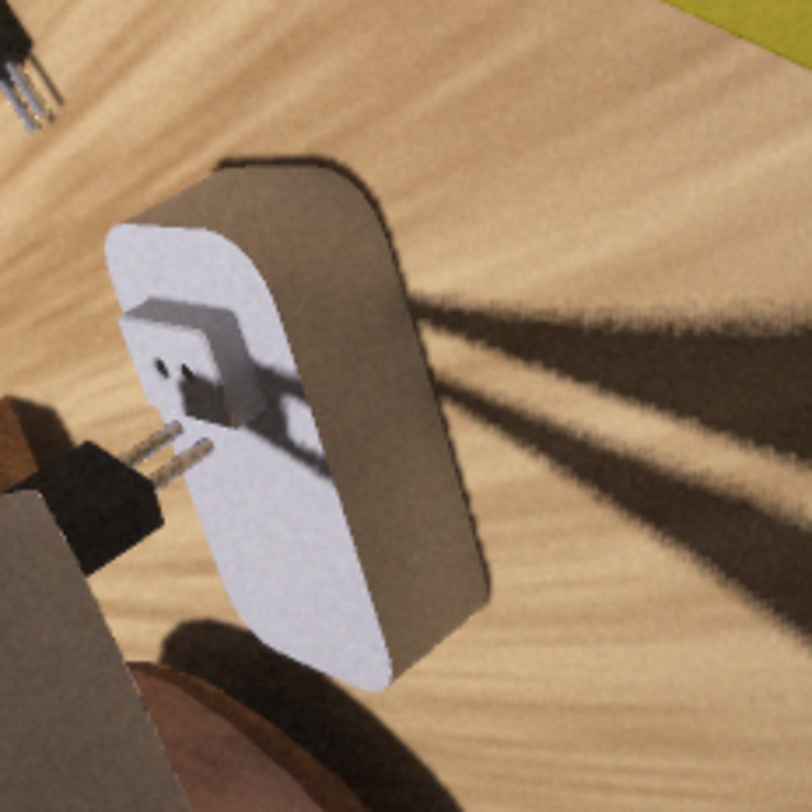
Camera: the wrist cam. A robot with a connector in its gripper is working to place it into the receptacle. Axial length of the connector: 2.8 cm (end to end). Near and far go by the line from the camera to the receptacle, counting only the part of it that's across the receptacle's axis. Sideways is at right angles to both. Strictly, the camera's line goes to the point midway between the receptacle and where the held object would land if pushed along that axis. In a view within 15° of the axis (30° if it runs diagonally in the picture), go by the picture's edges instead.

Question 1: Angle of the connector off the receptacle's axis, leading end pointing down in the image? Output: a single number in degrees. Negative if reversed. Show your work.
Leading end at (193, 435)
10 mm back along its center line: (119, 485)
If it were straight, that would be at (118, 481)
The difference has a component of 3.8 px down in the image
At about 9.52 px/mm, that's 3.8 / 9.52 = 0.4 mm
Its tail end leans asin(0.4 / 10) = 2° that way, so its leading end points up in the image
Answer: -2
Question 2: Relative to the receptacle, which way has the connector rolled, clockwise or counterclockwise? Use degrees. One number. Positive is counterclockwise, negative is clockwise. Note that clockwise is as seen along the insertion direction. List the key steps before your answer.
Across its leading end, its midline runs from (192, 429) to (195, 442)
Matched to the receptacle, that would run from (190, 428) to (196, 443)
So it's rolled about 15° clockwise
Answer: -15
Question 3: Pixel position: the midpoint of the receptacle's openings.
(173, 372)
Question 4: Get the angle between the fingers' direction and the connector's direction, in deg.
59°
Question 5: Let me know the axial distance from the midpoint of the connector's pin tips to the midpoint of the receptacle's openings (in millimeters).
2.5 mm
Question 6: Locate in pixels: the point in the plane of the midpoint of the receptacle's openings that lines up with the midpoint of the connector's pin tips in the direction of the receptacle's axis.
(211, 424)
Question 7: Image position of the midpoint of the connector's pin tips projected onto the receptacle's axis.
(155, 383)
